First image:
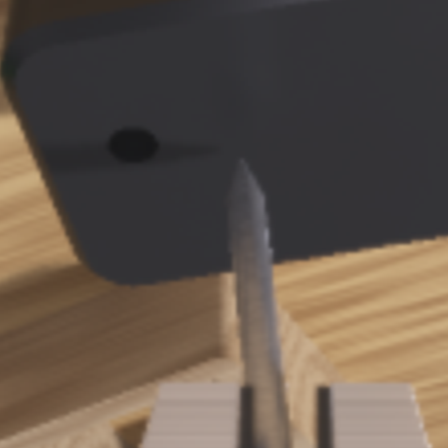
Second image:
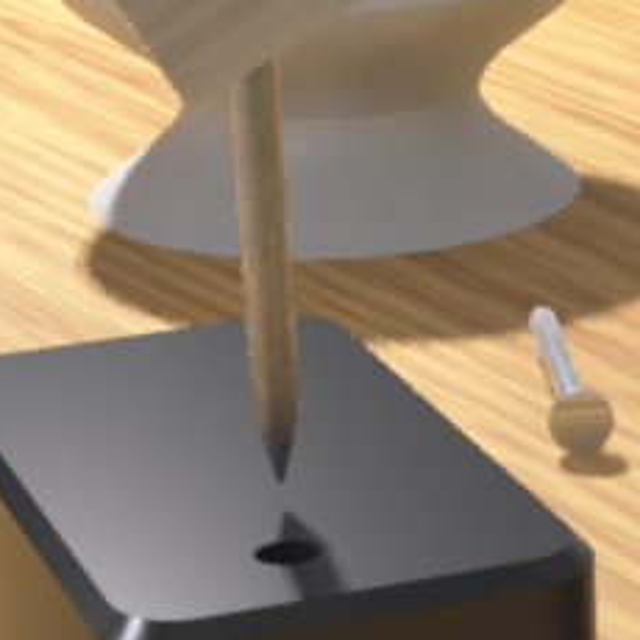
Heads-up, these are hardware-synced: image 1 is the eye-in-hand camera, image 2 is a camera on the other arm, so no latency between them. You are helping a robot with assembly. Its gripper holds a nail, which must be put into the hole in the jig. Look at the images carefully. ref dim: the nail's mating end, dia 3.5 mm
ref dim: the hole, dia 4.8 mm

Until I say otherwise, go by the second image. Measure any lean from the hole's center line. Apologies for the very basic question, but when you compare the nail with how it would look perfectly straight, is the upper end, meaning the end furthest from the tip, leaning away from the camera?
Yes

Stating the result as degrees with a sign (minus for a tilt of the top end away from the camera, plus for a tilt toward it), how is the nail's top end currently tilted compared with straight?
-3.4°

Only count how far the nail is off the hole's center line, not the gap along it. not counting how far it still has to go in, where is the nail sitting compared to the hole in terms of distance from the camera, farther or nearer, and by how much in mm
farther, 10.3 mm

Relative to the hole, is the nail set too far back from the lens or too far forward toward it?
Too far back from the lens, 10.3 mm.

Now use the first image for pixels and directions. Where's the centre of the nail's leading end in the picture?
(240, 160)

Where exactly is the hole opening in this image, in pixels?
(133, 145)

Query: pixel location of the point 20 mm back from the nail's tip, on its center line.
(258, 326)

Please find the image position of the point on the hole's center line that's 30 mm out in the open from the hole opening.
(121, 404)

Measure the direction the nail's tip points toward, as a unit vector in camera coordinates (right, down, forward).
[-0.10, -0.66, 0.75]

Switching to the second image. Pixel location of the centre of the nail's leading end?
(280, 481)

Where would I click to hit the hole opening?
(287, 552)

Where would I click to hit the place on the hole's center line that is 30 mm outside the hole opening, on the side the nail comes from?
(259, 139)

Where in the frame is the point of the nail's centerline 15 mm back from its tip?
(267, 282)

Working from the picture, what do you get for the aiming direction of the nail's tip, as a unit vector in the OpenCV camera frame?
[0.02, 0.94, 0.35]

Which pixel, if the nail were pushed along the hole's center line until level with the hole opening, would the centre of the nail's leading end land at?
(282, 501)

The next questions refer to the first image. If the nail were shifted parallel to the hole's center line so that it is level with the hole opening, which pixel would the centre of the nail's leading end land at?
(240, 148)

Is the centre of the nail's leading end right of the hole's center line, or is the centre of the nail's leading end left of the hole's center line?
right

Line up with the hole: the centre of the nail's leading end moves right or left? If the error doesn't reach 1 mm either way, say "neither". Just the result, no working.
left
